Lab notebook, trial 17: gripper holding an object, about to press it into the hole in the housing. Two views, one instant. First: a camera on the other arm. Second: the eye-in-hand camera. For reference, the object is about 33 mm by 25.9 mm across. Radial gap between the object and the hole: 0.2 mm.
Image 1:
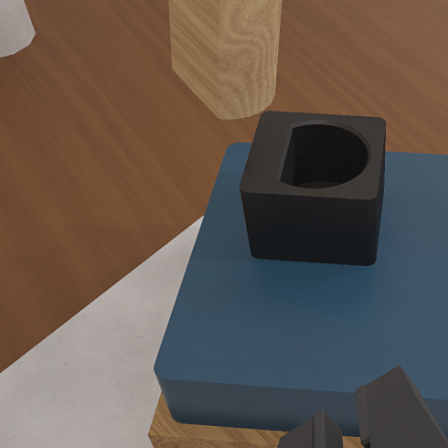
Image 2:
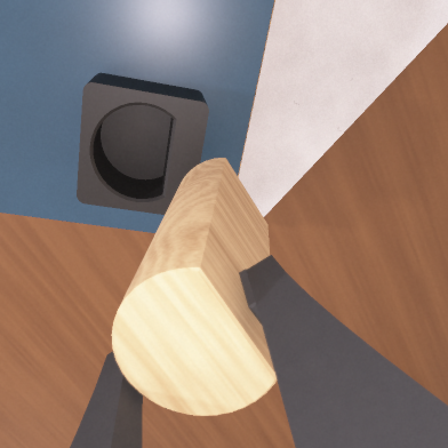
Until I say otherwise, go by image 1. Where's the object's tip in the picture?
(221, 87)
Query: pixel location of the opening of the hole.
(316, 152)
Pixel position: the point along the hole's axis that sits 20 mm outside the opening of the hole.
(312, 96)
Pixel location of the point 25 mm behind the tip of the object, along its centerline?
(222, 10)
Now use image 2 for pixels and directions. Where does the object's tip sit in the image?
(223, 205)
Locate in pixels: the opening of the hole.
(140, 154)
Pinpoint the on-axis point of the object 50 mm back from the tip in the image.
(212, 266)
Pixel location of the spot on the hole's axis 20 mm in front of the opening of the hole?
(138, 170)
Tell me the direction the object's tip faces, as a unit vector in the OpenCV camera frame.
[0.08, -0.43, 0.90]
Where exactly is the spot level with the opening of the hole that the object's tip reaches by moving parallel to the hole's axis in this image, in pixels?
(219, 191)
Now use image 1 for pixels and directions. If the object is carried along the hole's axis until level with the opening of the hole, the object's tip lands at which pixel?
(228, 130)
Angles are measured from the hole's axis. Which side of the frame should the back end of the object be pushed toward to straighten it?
Left
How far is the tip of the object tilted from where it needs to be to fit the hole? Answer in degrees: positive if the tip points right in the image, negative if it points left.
-9°
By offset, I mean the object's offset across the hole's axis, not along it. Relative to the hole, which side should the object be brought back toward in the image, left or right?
Right
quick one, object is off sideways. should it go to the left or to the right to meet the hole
to the right
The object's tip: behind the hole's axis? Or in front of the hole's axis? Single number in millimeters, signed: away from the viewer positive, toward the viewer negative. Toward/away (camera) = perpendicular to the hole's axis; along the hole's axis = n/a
15.6
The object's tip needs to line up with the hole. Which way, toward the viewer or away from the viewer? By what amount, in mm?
Toward, 15.6 mm
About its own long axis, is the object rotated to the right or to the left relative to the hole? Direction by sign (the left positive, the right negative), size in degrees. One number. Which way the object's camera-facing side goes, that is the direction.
-43
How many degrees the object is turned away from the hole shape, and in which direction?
43° counterclockwise
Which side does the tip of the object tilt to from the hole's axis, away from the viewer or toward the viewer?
Away
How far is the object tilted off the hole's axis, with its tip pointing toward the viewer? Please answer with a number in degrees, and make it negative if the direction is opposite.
-3
